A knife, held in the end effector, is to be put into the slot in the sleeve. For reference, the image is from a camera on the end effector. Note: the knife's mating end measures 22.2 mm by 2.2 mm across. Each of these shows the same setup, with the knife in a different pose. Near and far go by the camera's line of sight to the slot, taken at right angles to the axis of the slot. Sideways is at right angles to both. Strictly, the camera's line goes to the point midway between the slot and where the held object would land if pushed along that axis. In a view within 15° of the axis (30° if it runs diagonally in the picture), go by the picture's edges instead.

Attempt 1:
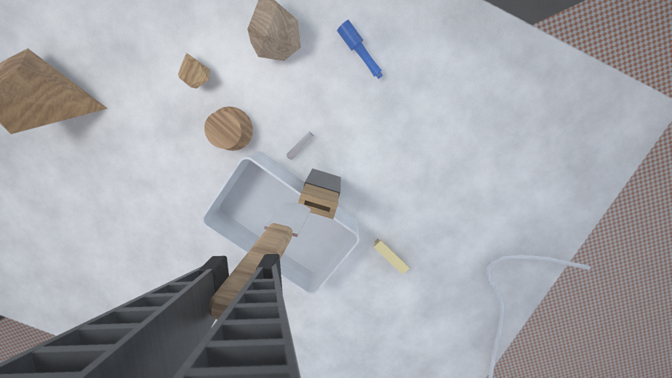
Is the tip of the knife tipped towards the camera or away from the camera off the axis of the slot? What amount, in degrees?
towards, 2°

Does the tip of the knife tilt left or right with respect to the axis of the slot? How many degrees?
right, 3°

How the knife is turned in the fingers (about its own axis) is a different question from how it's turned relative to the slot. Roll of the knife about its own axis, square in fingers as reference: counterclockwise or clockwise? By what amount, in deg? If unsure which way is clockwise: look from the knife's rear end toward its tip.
clockwise, 15°

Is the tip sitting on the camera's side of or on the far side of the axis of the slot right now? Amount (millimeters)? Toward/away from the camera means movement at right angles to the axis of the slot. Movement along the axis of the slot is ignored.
camera's side, 5.3 mm

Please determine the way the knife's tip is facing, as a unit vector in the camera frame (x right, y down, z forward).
[0.08, -0.26, 0.96]

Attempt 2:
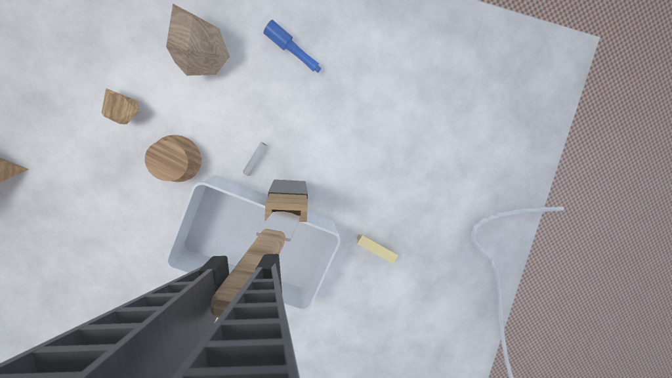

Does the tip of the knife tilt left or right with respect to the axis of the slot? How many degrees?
right, 7°

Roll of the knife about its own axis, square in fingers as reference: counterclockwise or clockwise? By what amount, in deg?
clockwise, 13°

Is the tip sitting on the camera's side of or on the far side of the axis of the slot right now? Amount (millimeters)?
camera's side, 1.6 mm

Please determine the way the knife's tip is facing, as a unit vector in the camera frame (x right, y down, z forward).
[0.00, -0.19, 0.98]

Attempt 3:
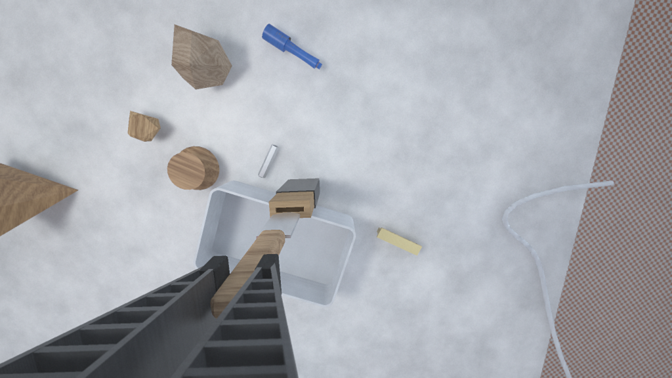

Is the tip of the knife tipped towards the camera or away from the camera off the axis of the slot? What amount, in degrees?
0°

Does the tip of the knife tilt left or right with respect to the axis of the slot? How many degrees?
0°

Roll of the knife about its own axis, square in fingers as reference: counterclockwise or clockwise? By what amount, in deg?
0°

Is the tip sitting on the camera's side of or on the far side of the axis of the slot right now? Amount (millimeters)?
0.0 mm

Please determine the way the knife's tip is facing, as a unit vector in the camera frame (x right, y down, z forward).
[0.00, -0.19, 0.98]

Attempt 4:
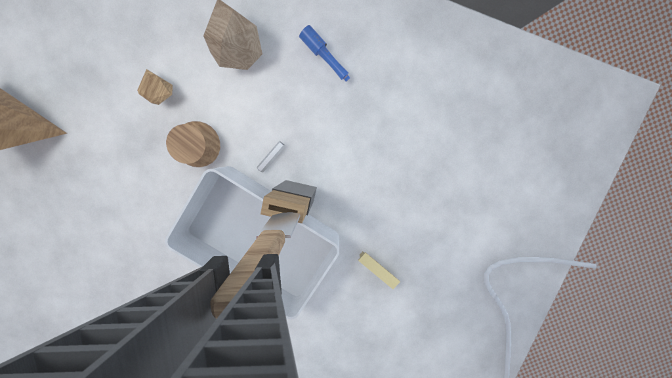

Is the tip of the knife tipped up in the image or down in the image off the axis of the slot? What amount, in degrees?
up, 3°

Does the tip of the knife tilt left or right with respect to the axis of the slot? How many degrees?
0°

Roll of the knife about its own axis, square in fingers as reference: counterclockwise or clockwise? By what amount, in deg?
0°

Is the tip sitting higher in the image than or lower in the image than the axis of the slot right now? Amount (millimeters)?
lower, 2.4 mm

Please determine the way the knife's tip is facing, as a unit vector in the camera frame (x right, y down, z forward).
[0.00, -0.19, 0.98]

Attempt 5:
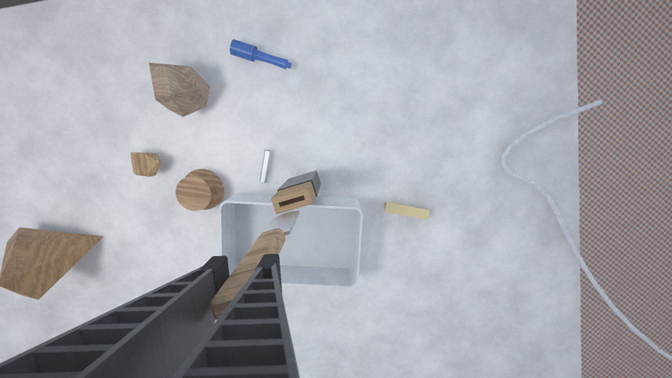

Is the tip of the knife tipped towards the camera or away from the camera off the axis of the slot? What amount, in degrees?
0°

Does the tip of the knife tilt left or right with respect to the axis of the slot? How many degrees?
0°

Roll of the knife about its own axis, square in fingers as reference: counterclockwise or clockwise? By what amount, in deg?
counterclockwise, 14°

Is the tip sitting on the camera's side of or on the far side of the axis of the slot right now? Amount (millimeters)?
far side, 2.5 mm

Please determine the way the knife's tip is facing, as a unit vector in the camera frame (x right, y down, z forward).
[0.00, -0.19, 0.98]

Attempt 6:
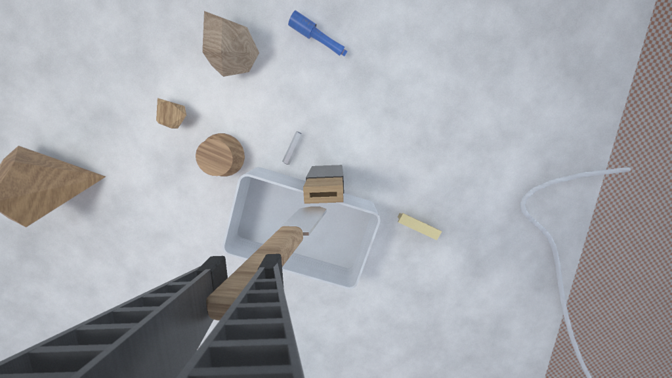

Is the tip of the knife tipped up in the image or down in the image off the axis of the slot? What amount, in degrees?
up, 1°

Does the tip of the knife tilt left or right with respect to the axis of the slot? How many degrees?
right, 11°

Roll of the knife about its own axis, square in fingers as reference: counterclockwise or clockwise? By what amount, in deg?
0°

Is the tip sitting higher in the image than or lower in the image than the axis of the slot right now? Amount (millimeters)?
lower, 4.4 mm

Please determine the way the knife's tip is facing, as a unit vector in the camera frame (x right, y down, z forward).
[0.20, -0.24, 0.95]

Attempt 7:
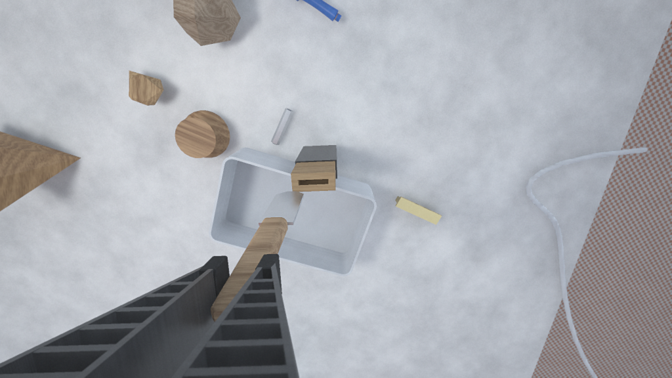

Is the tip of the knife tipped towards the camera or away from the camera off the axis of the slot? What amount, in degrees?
towards, 2°

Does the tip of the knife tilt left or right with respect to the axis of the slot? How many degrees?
right, 1°

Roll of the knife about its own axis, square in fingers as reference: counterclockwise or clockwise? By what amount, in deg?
0°

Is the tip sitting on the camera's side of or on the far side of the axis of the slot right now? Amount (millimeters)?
far side, 13.5 mm

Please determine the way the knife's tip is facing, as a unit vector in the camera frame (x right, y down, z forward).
[0.04, -0.35, 0.94]

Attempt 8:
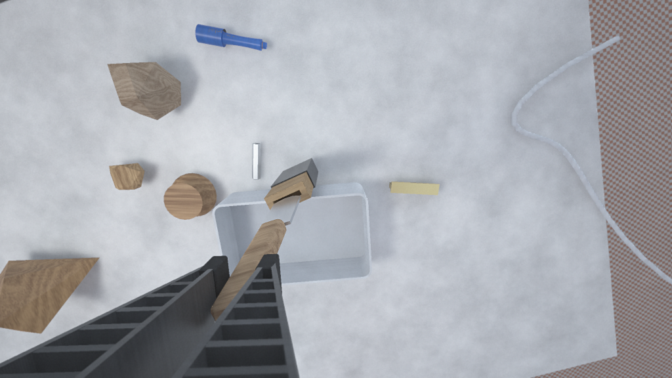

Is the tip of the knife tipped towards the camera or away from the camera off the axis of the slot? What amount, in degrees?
towards, 4°

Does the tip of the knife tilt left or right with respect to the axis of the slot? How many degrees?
0°

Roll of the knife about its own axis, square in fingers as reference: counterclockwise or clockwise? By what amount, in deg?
counterclockwise, 16°

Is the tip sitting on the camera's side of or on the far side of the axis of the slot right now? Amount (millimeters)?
camera's side, 1.7 mm

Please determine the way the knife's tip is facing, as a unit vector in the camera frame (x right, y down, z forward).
[0.02, -0.30, 0.95]
